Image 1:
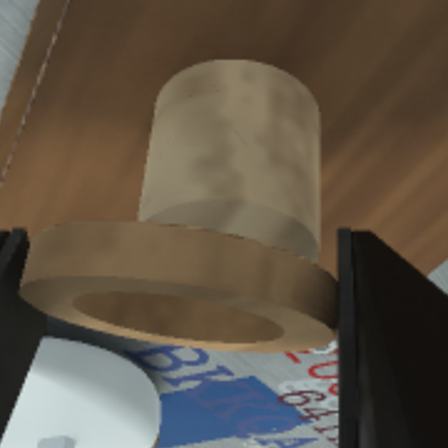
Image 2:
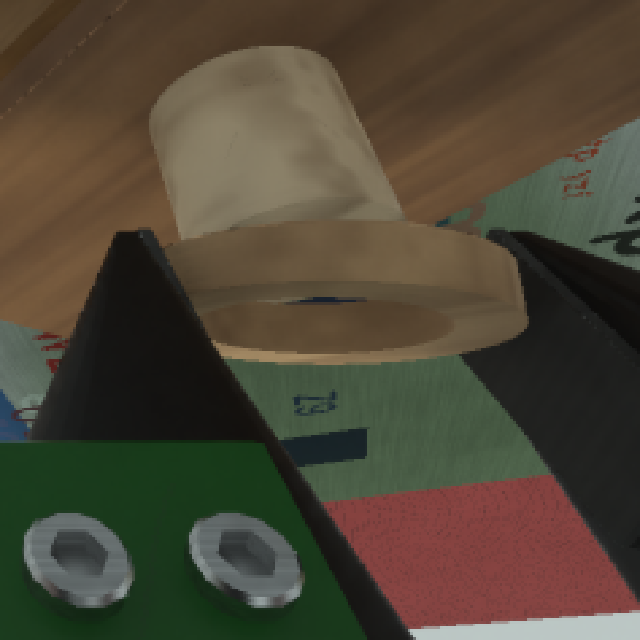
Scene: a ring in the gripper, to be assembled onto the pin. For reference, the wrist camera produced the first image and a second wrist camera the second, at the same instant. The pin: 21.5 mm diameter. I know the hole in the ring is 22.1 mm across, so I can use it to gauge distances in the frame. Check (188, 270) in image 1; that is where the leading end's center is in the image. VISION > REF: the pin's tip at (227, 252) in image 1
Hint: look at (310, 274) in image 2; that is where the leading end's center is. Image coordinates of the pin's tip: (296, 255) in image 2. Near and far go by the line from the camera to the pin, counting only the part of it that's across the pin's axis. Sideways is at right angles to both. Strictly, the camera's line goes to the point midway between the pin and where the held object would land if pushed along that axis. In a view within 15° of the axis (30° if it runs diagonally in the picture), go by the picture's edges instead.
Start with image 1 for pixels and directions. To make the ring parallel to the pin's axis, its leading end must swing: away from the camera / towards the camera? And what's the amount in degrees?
Away, 16 degrees
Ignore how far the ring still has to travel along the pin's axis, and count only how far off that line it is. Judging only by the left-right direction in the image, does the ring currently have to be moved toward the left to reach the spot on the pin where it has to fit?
No
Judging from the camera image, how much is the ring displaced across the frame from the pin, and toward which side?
4.1 mm toward the left
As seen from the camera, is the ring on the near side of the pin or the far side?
near
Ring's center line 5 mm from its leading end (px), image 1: (180, 316)
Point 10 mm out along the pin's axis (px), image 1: (221, 330)
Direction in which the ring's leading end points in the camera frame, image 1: [0.11, -0.92, 0.37]
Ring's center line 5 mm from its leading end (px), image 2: (315, 325)
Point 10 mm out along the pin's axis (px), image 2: (328, 340)
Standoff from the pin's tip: 6.0 mm
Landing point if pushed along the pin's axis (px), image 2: (290, 223)
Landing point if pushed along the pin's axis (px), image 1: (193, 223)
